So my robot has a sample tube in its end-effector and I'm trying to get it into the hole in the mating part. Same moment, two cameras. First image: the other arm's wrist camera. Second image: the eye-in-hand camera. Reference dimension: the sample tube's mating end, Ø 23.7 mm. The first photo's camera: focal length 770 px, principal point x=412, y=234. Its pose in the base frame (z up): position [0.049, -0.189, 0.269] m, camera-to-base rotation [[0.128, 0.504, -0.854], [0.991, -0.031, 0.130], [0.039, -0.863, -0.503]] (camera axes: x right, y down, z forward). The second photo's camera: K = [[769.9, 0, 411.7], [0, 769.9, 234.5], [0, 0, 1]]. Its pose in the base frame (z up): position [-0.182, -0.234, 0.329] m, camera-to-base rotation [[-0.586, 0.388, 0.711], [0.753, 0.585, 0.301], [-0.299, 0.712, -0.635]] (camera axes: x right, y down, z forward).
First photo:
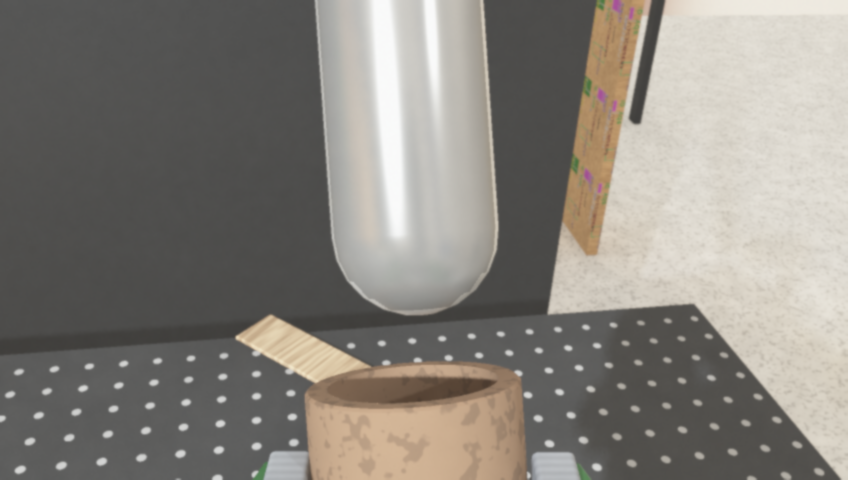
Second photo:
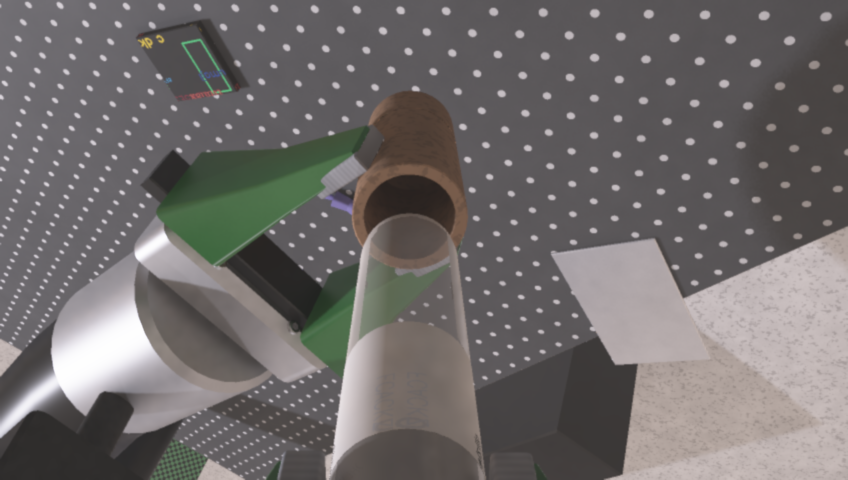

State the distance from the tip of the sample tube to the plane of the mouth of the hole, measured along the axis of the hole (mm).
10.2 mm
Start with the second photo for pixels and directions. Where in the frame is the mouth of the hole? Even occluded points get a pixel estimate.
x=409, y=218
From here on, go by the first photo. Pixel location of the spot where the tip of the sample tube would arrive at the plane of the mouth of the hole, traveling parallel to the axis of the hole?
x=425, y=383
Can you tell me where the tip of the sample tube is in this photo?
x=420, y=312
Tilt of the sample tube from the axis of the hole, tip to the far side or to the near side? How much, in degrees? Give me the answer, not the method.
0 degrees
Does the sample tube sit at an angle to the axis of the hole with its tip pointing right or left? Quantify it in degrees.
0 degrees
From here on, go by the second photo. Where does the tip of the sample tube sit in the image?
x=409, y=242
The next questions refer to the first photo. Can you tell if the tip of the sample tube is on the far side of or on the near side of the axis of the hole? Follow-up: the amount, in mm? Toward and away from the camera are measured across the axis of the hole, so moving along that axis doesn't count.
near side, 1.7 mm
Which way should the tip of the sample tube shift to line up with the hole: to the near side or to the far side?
far side
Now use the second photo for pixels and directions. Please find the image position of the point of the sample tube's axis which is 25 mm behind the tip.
x=409, y=287
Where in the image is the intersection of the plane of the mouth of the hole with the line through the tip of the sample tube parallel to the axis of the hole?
x=409, y=226
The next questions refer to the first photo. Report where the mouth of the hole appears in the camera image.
x=412, y=382
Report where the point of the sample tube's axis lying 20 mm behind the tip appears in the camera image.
x=411, y=173
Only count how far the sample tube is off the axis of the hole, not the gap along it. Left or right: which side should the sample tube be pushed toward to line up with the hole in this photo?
left
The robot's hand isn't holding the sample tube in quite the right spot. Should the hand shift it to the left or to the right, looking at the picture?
It should shift it to the left.
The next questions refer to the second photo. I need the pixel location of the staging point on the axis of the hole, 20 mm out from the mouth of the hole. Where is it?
x=409, y=249
